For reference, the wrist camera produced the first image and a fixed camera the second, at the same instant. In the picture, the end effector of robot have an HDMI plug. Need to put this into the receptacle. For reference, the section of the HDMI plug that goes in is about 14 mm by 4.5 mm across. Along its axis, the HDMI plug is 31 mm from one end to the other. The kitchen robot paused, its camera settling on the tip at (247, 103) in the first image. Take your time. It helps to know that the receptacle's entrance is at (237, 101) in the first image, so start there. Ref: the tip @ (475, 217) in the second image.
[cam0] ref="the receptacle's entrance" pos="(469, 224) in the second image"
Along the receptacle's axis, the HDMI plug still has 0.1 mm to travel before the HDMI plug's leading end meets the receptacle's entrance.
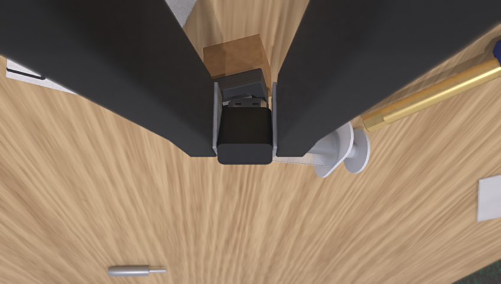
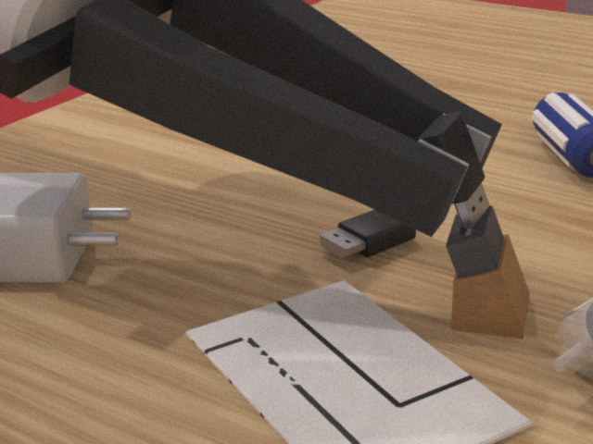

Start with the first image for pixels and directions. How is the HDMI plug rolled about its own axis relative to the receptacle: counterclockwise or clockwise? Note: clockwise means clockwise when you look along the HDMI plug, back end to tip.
Clockwise

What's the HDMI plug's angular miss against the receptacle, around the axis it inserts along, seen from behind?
14 degrees clockwise

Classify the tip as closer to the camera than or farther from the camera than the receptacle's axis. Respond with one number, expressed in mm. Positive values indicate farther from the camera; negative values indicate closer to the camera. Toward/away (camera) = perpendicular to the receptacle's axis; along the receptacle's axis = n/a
0.2

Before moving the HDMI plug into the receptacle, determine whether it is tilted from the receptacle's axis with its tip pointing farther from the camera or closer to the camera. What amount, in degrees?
0°

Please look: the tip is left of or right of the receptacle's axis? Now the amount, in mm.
3.8 mm right

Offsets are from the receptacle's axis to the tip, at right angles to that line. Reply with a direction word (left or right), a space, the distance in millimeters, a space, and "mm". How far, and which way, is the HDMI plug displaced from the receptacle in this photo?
right 3.8 mm
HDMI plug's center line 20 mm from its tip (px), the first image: (245, 134)
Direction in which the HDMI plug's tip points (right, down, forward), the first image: [0.02, -0.59, 0.81]
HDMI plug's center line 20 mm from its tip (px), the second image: (452, 157)
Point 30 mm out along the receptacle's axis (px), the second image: (434, 132)
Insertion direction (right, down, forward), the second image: [0.38, 0.87, 0.32]
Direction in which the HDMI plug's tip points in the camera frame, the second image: [0.38, 0.87, 0.32]
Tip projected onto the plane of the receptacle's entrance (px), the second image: (475, 218)
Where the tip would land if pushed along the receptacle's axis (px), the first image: (247, 103)

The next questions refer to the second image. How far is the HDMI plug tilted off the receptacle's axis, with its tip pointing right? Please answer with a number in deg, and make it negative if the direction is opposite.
0

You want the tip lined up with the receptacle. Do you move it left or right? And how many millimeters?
2.3 mm left

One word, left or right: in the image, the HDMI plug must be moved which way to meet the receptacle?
left
